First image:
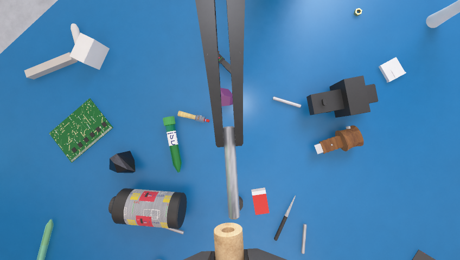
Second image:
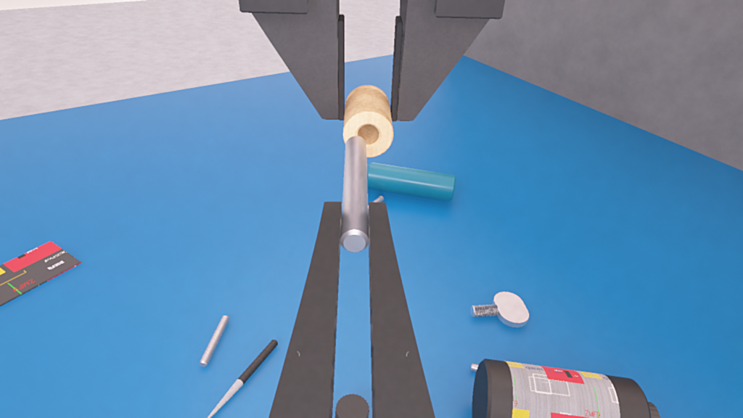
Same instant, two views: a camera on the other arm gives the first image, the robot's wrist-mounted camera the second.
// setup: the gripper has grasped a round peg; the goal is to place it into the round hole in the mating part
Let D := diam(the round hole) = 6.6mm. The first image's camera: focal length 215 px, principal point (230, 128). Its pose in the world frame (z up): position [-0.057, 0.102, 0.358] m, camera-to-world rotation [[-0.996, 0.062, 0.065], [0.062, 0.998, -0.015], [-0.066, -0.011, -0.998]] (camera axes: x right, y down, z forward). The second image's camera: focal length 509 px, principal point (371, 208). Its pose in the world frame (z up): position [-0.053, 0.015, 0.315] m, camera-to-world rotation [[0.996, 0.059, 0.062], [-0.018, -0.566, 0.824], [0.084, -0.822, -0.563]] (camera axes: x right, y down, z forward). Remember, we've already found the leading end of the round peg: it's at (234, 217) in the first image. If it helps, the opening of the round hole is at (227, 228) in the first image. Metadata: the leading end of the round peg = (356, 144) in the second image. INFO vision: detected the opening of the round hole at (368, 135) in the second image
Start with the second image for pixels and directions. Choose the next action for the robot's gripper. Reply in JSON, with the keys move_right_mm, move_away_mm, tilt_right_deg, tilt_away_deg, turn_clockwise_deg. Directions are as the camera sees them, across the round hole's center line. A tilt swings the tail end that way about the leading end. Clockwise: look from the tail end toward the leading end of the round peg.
{"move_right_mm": 3.6, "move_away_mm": -0.1, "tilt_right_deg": 0, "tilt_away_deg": 0, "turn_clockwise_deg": 0}
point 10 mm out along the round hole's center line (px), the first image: (226, 209)
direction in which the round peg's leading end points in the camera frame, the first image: [0.06, 1.00, 0.01]
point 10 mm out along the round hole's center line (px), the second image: (368, 150)
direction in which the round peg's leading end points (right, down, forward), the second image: [-0.02, -0.55, 0.84]
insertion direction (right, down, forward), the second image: [-0.02, -0.55, 0.84]
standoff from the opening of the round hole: 5.5 mm
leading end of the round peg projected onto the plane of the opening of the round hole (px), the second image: (356, 136)
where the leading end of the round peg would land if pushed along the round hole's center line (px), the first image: (234, 228)
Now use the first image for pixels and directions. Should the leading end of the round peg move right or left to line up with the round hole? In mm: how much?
left, 3.6 mm
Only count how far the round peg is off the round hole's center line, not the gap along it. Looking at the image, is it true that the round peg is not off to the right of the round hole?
No
